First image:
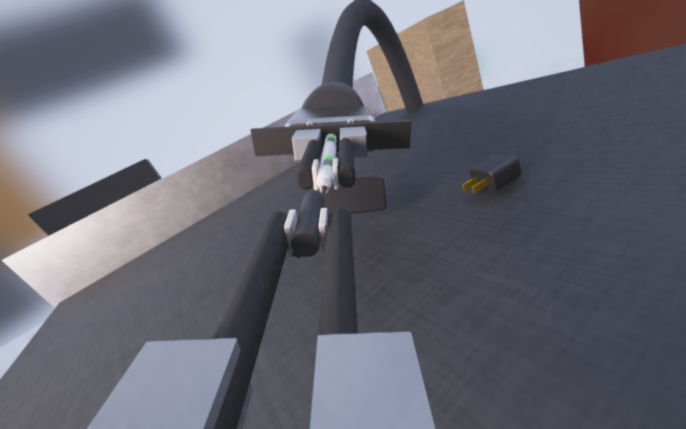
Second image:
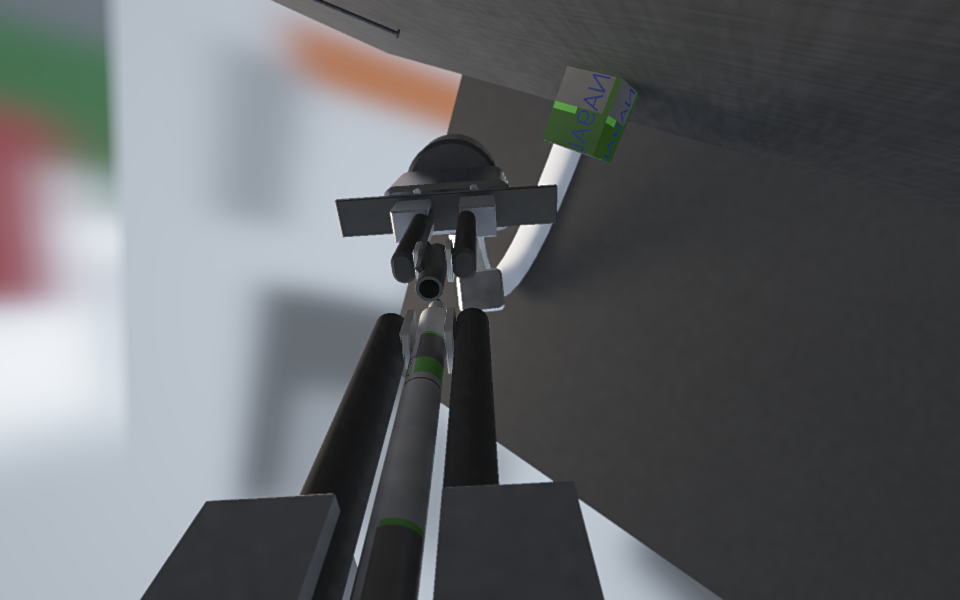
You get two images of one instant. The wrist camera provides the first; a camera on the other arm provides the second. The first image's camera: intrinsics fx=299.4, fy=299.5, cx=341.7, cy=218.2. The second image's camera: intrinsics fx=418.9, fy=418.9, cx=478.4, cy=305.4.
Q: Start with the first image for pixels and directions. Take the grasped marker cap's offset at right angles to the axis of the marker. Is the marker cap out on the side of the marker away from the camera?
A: Yes

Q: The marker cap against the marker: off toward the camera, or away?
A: away

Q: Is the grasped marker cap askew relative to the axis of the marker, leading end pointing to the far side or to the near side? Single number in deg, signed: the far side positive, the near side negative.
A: 0
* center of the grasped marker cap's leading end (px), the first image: (314, 201)
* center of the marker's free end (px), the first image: (323, 191)
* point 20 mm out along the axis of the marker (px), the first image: (321, 209)
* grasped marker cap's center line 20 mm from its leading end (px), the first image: (310, 221)
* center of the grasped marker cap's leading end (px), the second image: (429, 289)
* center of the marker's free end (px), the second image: (438, 301)
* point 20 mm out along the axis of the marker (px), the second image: (442, 278)
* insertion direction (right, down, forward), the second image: [0.01, 0.44, -0.90]
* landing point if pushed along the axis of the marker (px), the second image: (426, 301)
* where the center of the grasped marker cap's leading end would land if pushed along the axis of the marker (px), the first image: (315, 192)
